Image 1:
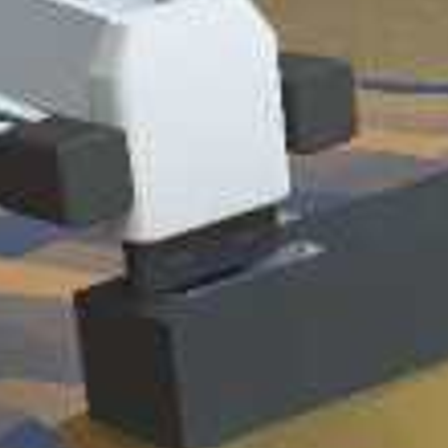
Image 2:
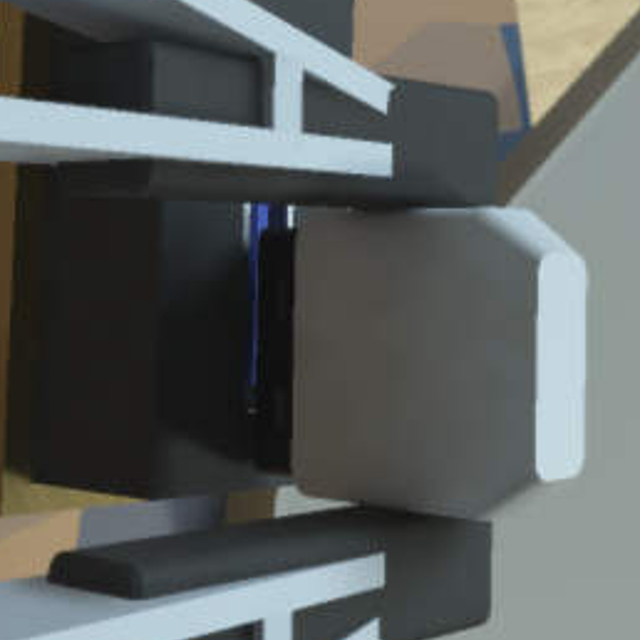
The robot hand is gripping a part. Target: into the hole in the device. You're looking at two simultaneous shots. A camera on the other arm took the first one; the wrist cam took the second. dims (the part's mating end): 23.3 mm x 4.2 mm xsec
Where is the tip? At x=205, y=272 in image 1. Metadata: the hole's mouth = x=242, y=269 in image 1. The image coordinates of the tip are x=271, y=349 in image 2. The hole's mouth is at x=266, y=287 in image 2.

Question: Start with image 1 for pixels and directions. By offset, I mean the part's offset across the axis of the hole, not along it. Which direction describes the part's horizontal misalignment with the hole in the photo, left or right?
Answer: Left

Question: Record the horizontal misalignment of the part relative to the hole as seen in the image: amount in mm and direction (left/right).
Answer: 5 mm left

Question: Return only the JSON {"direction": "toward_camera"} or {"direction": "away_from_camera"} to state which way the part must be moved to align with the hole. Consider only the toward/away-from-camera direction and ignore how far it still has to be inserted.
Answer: {"direction": "away_from_camera"}

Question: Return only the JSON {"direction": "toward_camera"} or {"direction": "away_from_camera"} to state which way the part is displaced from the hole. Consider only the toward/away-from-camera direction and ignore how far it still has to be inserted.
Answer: {"direction": "toward_camera"}

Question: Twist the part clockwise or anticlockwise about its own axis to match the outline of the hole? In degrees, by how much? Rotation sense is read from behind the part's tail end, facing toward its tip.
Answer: clockwise, 1 degree
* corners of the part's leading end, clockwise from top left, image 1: x=125, y=293, x=264, y=246, x=283, y=251, x=144, y=299
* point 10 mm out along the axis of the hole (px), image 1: x=234, y=197
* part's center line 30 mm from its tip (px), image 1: x=180, y=48
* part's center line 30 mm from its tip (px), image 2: x=511, y=363
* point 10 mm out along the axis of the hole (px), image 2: x=338, y=289
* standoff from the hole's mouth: 1 mm
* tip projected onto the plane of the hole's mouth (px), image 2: x=262, y=348
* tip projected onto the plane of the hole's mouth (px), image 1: x=206, y=281
